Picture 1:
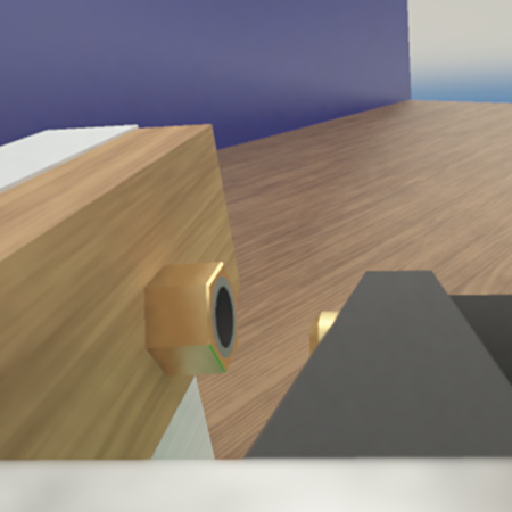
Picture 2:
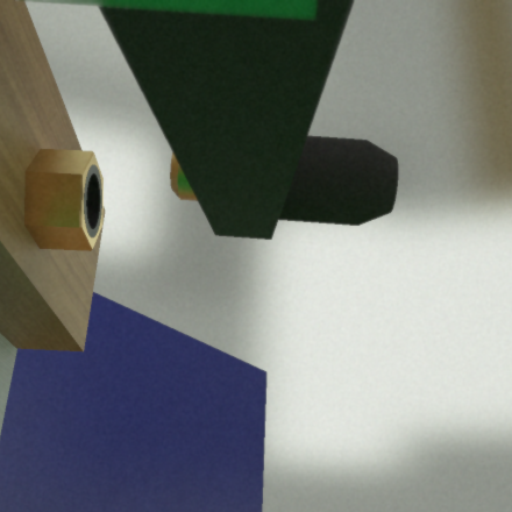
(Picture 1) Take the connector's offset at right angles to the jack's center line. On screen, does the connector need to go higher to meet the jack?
Yes
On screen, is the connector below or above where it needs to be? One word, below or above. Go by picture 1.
below
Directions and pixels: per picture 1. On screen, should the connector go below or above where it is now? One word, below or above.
above
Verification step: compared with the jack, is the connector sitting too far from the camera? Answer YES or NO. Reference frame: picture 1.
NO
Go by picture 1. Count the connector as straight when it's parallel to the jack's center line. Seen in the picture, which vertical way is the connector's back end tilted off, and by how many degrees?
Down, 2°
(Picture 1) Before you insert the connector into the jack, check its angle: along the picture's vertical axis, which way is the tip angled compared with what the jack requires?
Up
